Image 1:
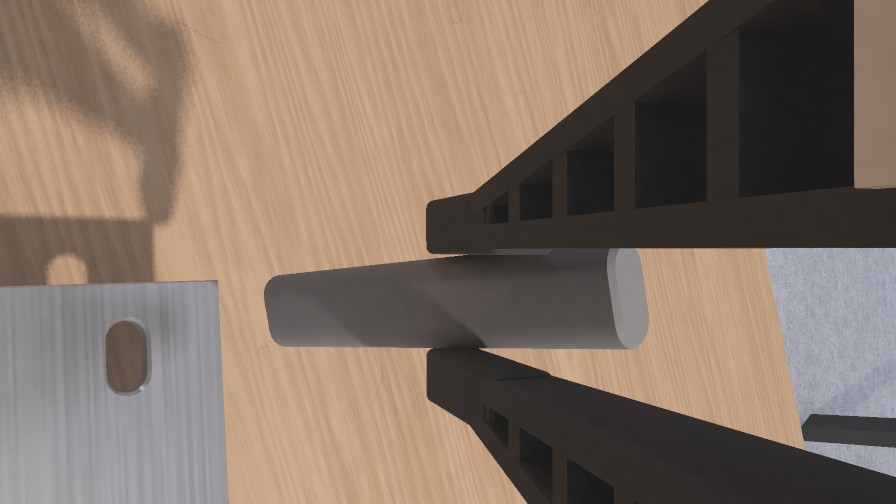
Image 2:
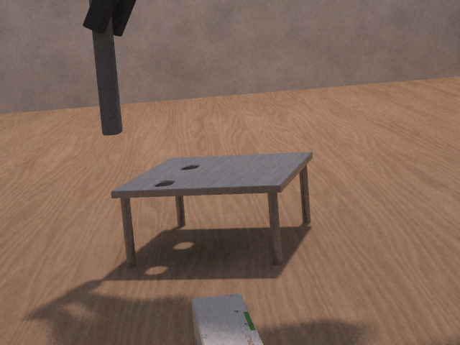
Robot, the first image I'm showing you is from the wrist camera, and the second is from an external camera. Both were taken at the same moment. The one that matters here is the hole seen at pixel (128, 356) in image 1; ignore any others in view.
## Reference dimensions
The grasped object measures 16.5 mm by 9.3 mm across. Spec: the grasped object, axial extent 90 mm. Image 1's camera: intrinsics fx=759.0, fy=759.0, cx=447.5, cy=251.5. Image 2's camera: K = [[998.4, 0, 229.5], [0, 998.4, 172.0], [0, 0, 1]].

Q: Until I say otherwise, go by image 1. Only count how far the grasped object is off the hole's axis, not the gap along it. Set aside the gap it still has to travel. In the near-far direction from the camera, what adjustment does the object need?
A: Move it nearer the camera.

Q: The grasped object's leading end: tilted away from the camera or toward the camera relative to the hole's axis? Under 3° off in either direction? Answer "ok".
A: ok

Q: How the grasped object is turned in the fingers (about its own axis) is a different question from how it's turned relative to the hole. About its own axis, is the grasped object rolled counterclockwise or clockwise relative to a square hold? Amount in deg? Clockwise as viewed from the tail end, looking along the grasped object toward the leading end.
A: Counterclockwise, 8°

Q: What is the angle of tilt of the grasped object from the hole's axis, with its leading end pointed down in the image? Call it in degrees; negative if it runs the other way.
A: -1

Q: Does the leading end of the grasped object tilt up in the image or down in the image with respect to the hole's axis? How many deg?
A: Up, 1°

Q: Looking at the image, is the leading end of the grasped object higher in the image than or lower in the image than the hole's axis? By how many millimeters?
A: Higher, 8.9 mm

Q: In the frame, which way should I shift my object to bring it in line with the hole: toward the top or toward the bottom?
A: bottom

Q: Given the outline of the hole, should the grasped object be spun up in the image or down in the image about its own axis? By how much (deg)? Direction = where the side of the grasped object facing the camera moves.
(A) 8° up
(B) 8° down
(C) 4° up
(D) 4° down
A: A

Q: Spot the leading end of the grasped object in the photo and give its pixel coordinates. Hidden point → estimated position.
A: [281, 310]

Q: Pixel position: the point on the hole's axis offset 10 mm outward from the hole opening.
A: [147, 356]

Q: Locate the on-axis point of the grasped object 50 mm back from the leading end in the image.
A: [437, 303]

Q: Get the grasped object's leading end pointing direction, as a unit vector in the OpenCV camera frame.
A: [-0.72, 0.08, 0.69]

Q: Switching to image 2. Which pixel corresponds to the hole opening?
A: [163, 183]

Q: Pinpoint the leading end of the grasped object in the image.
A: [112, 133]

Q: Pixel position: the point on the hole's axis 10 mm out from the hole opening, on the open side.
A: [162, 165]

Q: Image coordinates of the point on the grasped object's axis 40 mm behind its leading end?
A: [105, 57]

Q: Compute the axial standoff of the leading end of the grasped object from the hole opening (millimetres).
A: 29.0 mm

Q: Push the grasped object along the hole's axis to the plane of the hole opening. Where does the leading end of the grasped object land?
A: [118, 187]

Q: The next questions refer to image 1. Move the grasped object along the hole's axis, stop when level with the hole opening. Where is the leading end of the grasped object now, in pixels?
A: [217, 315]
